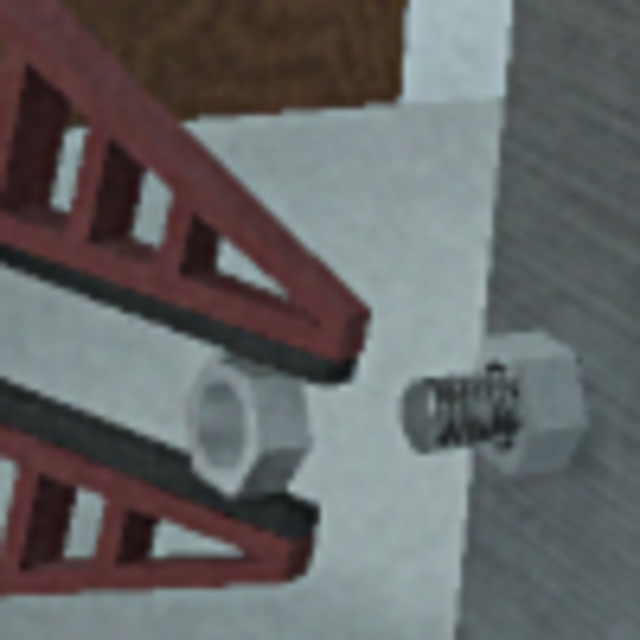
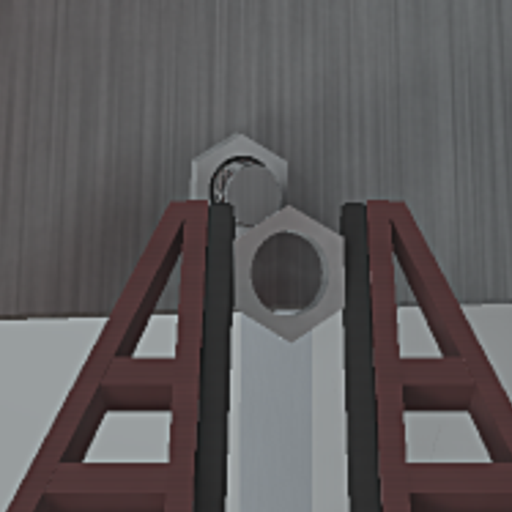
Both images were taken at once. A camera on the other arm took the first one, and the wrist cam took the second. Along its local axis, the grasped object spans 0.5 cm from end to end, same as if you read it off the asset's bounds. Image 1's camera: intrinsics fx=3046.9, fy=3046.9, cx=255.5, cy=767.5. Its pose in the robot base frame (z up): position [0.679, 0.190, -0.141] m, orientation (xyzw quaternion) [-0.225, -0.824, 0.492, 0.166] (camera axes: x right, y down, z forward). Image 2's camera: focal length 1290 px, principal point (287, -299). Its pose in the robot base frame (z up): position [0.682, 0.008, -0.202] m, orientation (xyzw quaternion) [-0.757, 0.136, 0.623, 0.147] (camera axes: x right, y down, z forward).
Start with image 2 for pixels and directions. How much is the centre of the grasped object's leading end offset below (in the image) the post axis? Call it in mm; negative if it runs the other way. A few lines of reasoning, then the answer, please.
Leading end at (284, 272), post at (253, 196)
Gap along the axis ≈ 9.2 mm
Pushed straight on, it lands at (267, 259)
Its miss has a component of 63.6 px toward the bottom of the picture
Scale that way ≈ 10.9 px/mm
Offset = 63.6 / 10.9 = 5.8 mm
So: 5.8
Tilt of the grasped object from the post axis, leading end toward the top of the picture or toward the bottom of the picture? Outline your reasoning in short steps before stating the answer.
Leading end at (284, 272)
10 mm back along its center line: (295, 272)
If it were straight, that would be at (307, 289)
The difference has a component of 16.7 px toward the top of the picture
At about 12.9 px/mm, that's 16.7 / 12.9 = 1.3 mm
Its tail end leans asin(1.3 / 10) = 7° that way, so its leading end points toward the bottom of the picture
So: down
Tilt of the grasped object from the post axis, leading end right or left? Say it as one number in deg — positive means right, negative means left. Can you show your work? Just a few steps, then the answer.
Leading end at (284, 272)
10 mm back along its center line: (295, 272)
If it were straight, that would be at (307, 289)
The difference has a component of 11.1 px left
At about 11.64 px/mm, that's 11.1 / 11.64 = 1.0 mm
Its tail end leans asin(1.0 / 10) = 6° that way, so its leading end points right
So: 6
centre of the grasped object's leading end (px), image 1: (276, 421)
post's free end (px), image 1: (417, 417)
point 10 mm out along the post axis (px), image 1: (300, 431)
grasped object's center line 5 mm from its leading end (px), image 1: (222, 426)
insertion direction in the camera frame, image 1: [0.90, -0.16, 0.41]
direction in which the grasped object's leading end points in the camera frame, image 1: [0.83, -0.13, 0.55]
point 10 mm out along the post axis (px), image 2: (271, 205)
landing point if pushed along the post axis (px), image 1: (380, 408)
